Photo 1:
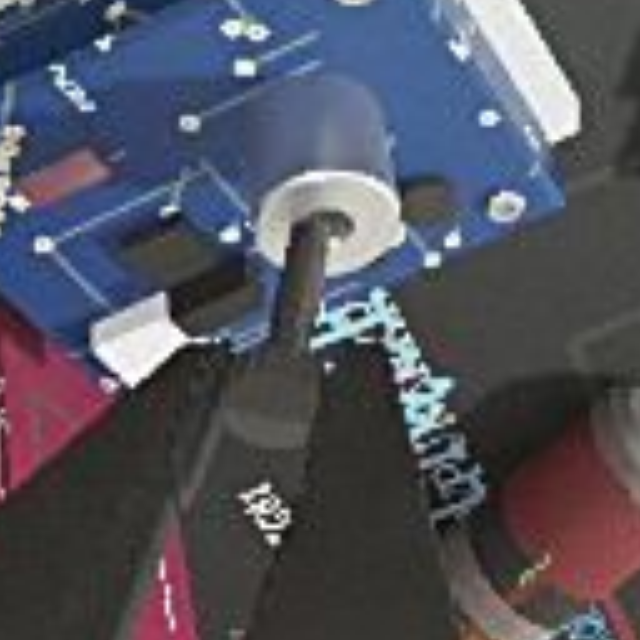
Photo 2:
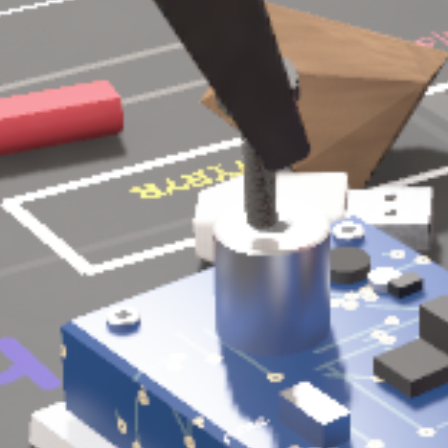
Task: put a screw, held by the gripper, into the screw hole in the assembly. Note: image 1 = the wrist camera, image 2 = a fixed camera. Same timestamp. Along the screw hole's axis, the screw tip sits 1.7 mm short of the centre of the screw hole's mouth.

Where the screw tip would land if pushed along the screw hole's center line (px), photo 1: (309, 218)
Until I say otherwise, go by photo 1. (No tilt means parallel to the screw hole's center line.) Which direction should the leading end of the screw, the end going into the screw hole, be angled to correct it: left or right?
left
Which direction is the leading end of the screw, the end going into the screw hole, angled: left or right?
right
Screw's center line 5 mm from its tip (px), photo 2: (260, 187)
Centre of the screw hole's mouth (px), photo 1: (327, 227)
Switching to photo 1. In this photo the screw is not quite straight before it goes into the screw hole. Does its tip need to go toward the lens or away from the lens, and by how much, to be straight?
Toward the lens, 4°
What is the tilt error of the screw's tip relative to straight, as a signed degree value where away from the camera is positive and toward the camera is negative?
+4°
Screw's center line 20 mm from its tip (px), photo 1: (278, 393)
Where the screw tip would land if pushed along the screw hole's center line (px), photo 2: (261, 231)
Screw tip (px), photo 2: (261, 219)
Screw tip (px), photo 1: (311, 231)
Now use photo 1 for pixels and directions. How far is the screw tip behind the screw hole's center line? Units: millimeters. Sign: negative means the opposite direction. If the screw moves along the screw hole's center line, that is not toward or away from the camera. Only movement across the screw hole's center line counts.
-1.6
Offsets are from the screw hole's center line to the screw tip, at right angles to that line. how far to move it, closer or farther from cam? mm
farther, 1.6 mm
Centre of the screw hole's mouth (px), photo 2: (271, 224)
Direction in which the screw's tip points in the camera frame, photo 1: [0.00, -0.67, 0.74]
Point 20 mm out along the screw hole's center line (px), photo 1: (353, 392)
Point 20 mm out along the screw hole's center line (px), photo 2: (269, 73)
